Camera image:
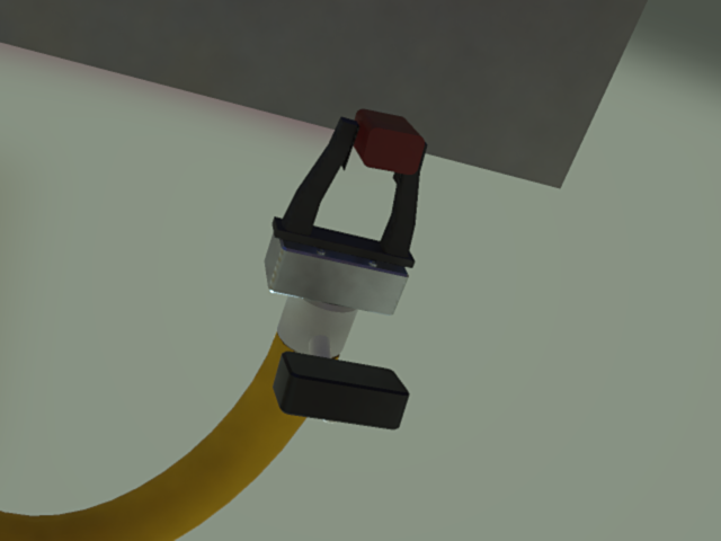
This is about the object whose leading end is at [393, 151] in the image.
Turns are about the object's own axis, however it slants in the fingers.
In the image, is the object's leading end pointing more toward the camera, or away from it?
Toward

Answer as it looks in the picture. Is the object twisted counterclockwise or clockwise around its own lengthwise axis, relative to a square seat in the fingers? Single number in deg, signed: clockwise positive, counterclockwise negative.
-5

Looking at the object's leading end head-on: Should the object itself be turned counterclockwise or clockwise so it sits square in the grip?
Clockwise

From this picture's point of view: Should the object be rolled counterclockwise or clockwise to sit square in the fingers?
Clockwise
